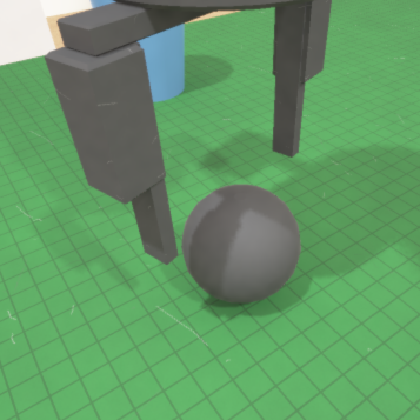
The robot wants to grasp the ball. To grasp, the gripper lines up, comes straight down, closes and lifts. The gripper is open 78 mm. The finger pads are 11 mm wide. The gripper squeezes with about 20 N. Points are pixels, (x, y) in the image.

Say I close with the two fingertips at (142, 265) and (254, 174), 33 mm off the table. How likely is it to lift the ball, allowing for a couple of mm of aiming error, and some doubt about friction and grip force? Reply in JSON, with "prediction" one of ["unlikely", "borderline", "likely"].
{"prediction": "borderline"}
